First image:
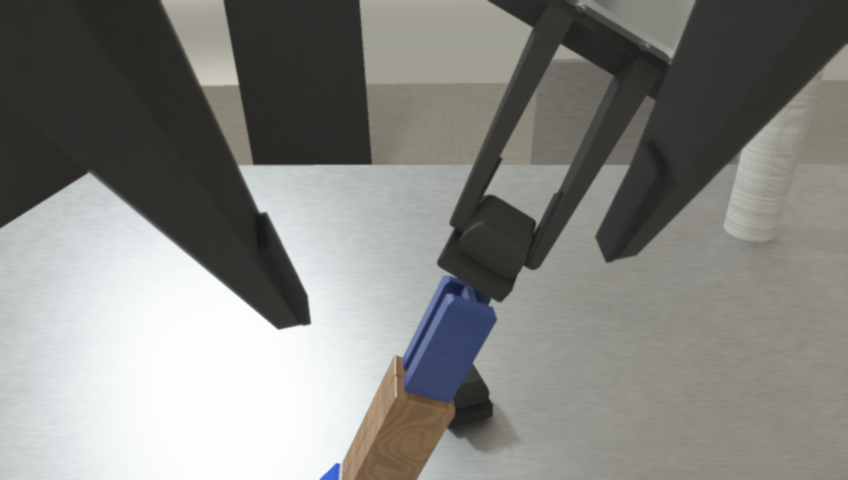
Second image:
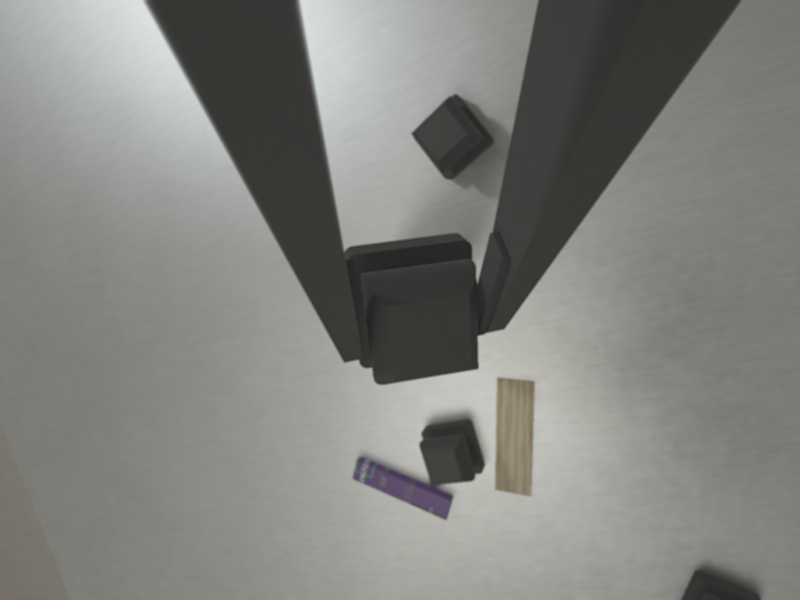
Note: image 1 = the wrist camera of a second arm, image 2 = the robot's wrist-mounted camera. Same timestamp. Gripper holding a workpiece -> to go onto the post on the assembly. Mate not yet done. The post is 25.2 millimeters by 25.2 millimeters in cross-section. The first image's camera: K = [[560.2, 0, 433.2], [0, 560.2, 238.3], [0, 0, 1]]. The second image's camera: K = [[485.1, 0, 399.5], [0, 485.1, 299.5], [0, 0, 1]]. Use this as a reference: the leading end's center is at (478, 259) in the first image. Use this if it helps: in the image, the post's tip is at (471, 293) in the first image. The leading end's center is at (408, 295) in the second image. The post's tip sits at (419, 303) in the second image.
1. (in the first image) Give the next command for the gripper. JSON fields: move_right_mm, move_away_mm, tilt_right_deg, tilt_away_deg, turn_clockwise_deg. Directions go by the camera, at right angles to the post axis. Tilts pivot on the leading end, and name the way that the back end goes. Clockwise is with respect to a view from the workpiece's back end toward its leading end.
{"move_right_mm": 4.2, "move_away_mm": -3.2, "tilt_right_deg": -8, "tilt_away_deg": 20, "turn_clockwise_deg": -17}
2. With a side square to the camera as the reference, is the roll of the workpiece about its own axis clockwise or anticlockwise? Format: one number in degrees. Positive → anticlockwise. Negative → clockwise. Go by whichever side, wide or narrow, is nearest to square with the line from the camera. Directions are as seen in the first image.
+11
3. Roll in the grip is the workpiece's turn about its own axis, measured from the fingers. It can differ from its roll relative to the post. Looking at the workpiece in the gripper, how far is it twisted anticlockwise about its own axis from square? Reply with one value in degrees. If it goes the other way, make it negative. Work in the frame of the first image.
-3
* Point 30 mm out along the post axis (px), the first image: (498, 242)
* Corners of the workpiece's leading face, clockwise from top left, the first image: (458, 218), (518, 255), (501, 304), (434, 265)
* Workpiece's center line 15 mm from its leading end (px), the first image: (493, 241)
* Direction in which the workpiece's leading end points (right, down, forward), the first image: [-0.39, 0.59, 0.70]
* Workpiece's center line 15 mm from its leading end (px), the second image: (418, 315)
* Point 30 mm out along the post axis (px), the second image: (426, 307)
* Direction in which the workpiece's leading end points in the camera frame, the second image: [-0.17, -0.37, 0.91]
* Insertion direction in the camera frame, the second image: [-0.02, -0.04, 1.00]
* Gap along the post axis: 16.2 mm
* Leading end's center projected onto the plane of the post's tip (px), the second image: (406, 294)
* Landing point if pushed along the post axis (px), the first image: (464, 286)
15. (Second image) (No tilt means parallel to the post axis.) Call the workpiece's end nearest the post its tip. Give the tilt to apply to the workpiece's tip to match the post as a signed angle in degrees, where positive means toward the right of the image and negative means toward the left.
+9°
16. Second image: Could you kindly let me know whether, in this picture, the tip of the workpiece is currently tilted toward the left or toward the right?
The tip is tilted toward the left.
